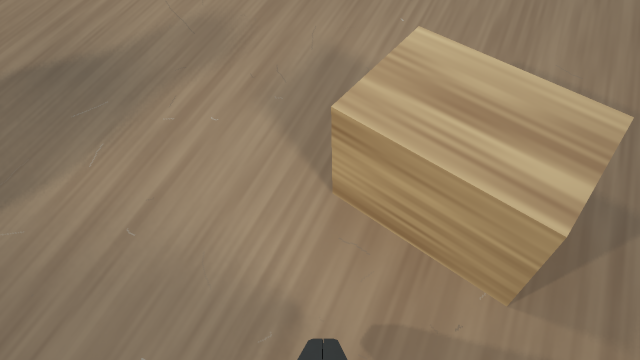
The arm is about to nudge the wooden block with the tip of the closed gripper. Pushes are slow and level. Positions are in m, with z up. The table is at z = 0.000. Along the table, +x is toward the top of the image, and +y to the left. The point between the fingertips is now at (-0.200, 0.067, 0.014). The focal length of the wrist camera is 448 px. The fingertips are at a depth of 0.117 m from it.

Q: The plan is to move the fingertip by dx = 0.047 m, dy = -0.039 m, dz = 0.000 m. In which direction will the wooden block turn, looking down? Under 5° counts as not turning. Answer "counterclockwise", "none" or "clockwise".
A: none
